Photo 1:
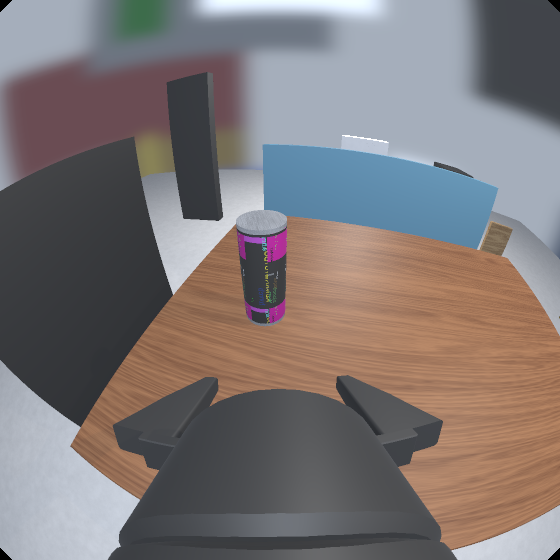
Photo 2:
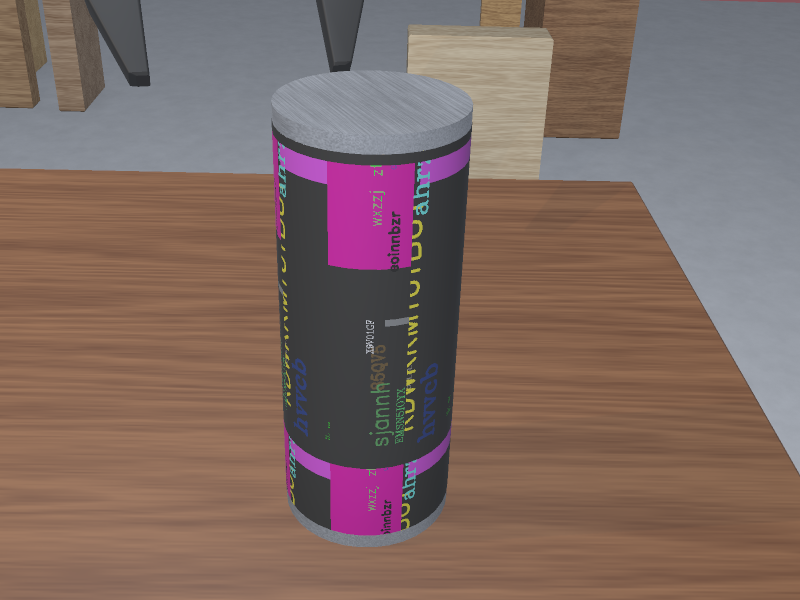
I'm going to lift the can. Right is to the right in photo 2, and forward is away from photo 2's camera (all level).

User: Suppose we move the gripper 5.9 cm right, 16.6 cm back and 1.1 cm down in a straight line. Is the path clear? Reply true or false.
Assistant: true
